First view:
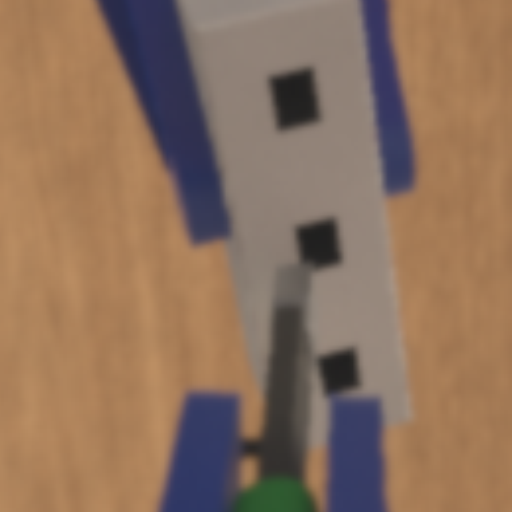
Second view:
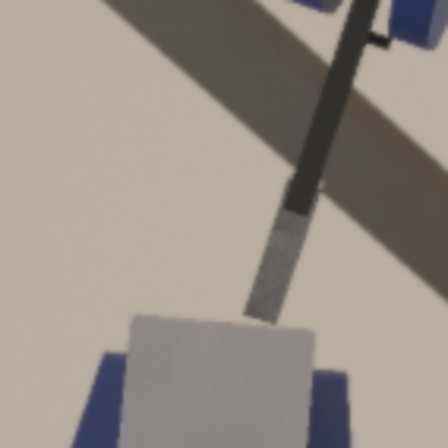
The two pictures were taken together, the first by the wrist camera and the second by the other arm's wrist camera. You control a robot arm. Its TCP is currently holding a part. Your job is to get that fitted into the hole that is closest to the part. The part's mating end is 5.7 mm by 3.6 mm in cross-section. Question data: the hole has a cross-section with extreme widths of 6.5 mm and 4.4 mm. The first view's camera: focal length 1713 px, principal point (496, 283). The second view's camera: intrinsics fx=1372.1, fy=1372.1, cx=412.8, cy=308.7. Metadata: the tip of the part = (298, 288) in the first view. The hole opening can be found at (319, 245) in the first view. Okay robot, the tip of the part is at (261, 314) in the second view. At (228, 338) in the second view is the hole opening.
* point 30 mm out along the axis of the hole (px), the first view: (403, 455)
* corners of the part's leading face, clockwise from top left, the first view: (276, 264), (312, 260), (319, 312), (284, 316)
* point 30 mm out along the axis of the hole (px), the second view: (253, 54)
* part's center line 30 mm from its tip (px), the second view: (353, 40)
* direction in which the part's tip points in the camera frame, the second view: [-0.33, 0.92, 0.20]
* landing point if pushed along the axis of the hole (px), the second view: (259, 342)
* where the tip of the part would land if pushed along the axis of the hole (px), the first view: (290, 270)
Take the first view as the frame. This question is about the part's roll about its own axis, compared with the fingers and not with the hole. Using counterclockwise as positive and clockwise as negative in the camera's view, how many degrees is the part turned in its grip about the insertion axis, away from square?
+9°
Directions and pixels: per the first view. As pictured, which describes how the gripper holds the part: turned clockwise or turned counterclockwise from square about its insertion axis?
It's held turned counterclockwise from square.
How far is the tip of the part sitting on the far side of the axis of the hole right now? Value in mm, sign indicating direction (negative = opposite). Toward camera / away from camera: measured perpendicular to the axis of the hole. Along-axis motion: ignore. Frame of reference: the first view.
+2
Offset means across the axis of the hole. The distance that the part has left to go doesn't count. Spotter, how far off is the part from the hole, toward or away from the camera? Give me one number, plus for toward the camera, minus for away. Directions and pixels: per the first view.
-2 mm
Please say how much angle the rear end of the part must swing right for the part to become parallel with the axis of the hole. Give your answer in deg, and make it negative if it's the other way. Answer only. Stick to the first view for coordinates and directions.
+10
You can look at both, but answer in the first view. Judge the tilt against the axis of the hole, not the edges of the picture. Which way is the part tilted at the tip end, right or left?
Right
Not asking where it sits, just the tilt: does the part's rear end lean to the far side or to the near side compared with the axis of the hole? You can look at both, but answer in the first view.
near side
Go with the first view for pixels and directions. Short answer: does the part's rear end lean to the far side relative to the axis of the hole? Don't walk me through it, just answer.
no
